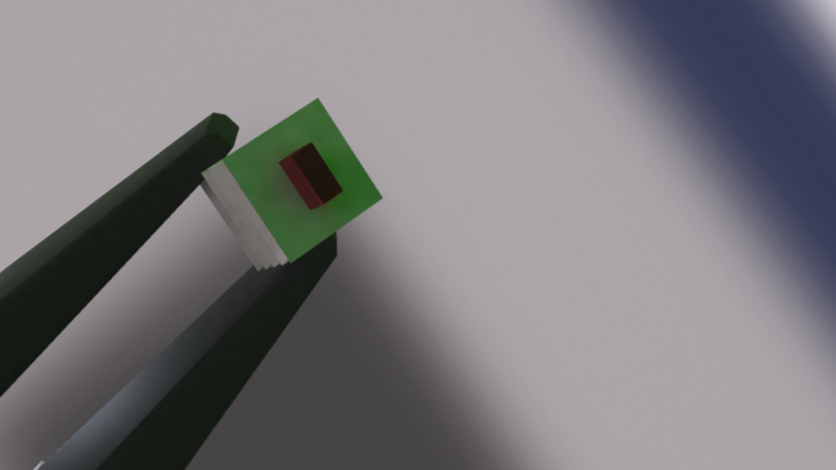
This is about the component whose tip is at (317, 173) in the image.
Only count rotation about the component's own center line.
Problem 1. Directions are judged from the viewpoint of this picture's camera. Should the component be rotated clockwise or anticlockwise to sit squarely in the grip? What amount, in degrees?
anticlockwise, 16°
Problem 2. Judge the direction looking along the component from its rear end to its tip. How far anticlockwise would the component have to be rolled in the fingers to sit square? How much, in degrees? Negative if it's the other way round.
-16
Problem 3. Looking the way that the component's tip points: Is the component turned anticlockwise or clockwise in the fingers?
anticlockwise
